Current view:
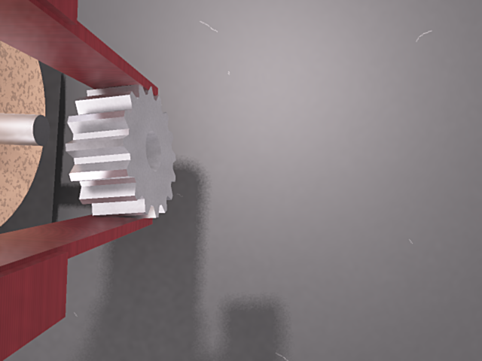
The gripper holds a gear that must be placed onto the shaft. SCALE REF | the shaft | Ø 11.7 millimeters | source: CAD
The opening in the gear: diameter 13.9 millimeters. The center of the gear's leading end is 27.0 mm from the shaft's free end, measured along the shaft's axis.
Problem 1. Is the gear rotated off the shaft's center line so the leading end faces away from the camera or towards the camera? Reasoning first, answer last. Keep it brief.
If it were straight, the gear would be seen about 68° from end-on
It's seen about 62° from end-on
Its rear end leans 68 - 62 = 6° towards the camera, so its leading end points away from the camera
Final answer: Away

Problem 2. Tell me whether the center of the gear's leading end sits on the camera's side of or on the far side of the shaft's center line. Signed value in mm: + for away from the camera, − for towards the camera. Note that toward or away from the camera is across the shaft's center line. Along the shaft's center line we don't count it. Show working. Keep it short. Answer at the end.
Leading end at (104, 155), shaft at (41, 130)
Gap along the axis ≈ 27.0 mm
Pushed straight on, it lands at (31, 152)
Its miss has a component of 10.3 px towards the camera
Scale that way ≈ 1.56 px/mm
Offset = 10.3 / 1.56 = 6.6 mm
Final answer: -6.6

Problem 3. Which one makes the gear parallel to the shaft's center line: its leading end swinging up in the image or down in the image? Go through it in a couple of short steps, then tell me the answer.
Leading end at (104, 155)
10 mm back along its center line: (131, 153)
If it were straight, that would be at (132, 156)
The difference has a component of 3.5 px up in the image
At about 2.84 px/mm, that's 3.5 / 2.84 = 1.2 mm
Its rear end leans asin(1.2 / 10) = 7° that way, so its leading end points down in the image
Final answer: Up

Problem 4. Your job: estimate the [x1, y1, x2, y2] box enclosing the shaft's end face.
[32, 114, 50, 146]

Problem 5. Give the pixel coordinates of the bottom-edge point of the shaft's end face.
(41, 146)

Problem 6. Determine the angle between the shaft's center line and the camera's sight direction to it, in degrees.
60°

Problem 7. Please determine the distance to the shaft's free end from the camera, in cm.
16.6 cm
